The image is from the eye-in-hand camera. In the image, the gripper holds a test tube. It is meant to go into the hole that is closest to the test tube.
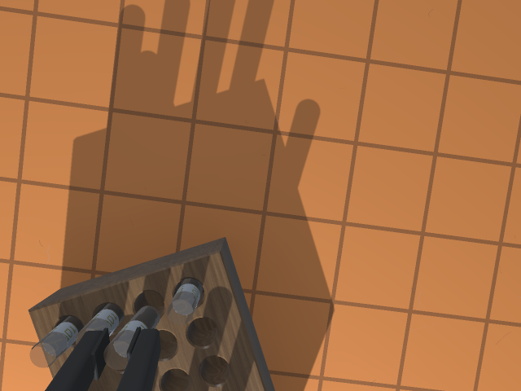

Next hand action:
Tilt the test tube's back end 3 deg toward the bottom of the picture, pivoting on its tip. Shift the test tube 3.7 mm toward the top of the picture. Then push it straight in.
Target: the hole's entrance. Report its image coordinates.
(149, 306)
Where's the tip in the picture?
(148, 316)
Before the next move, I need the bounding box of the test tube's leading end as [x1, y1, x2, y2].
[138, 306, 159, 326]
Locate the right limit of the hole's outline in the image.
(164, 306)
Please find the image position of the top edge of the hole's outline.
(148, 291)
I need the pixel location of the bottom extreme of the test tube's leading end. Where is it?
(149, 326)
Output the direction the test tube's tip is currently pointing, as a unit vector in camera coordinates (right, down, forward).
[-0.02, -0.03, 1.00]
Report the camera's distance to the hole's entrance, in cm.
20.2 cm
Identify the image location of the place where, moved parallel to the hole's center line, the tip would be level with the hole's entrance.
(149, 315)
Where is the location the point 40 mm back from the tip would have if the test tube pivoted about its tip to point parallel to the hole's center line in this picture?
(121, 357)
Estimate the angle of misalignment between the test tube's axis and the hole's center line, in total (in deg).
3 deg
